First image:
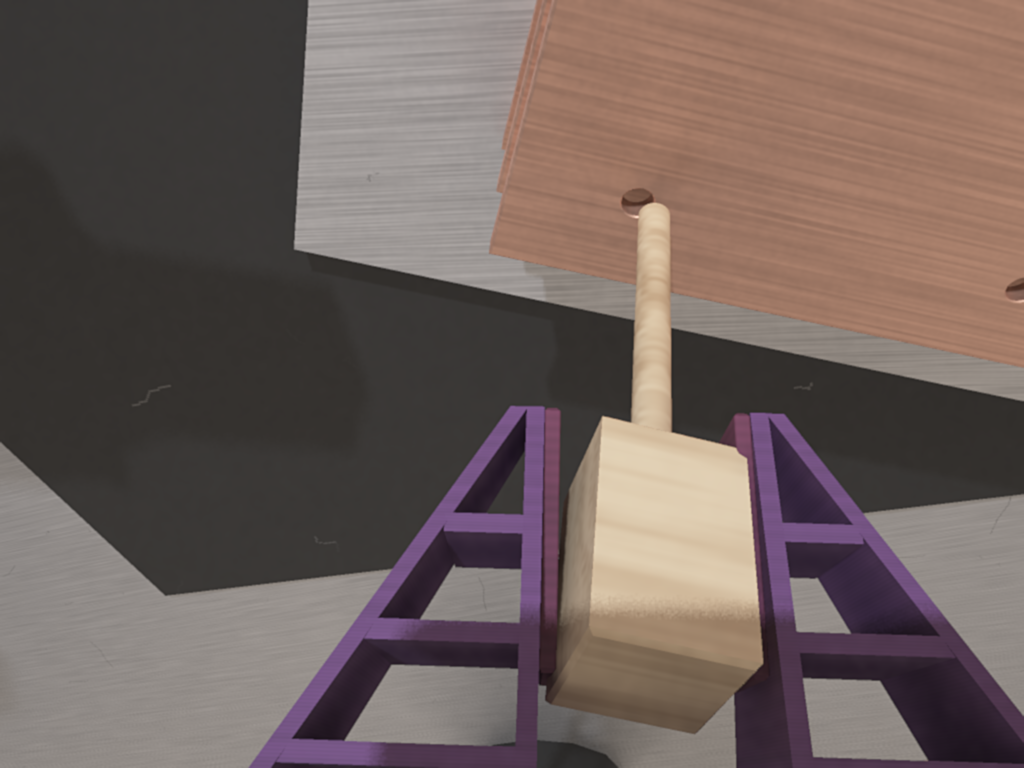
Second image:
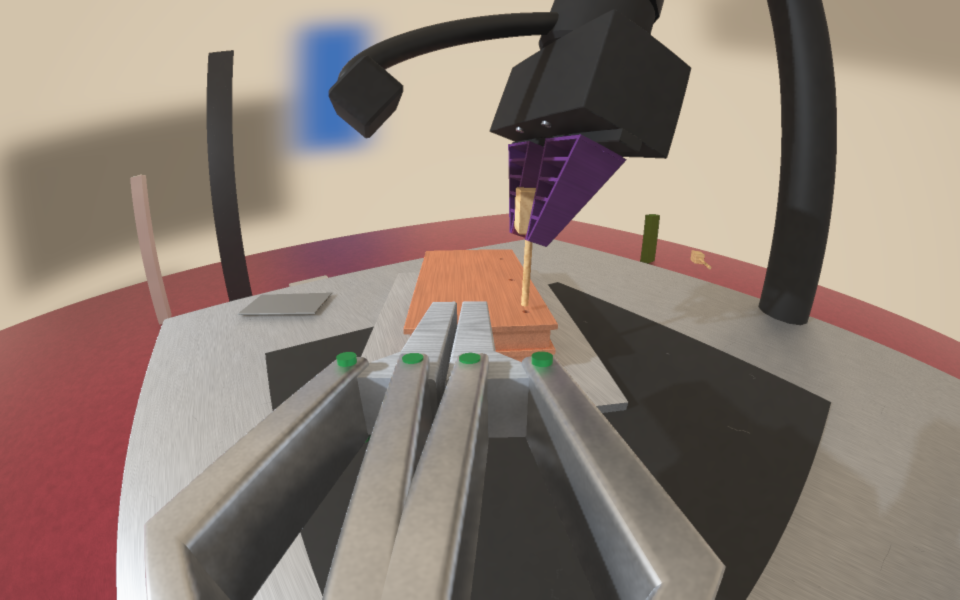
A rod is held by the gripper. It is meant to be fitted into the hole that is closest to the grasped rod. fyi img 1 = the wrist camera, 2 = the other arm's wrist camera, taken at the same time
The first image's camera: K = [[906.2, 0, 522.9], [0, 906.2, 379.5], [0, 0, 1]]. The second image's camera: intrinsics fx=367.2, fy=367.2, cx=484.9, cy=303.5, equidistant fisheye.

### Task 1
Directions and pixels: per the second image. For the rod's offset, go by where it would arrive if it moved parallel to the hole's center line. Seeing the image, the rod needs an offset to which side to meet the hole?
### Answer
The right

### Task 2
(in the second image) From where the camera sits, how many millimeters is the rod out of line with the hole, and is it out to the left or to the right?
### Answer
1 mm, to the left

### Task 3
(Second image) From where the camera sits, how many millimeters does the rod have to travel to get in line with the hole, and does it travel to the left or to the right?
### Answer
1 mm, to the right

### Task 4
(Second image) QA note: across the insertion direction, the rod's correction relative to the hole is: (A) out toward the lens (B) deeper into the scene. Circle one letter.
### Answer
A

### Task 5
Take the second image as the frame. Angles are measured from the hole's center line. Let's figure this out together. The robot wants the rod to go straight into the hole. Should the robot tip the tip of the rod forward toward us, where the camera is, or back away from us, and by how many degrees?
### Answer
Forward toward us, 3 degrees.

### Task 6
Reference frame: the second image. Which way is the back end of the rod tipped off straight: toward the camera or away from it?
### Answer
The back end is tipped toward the camera.
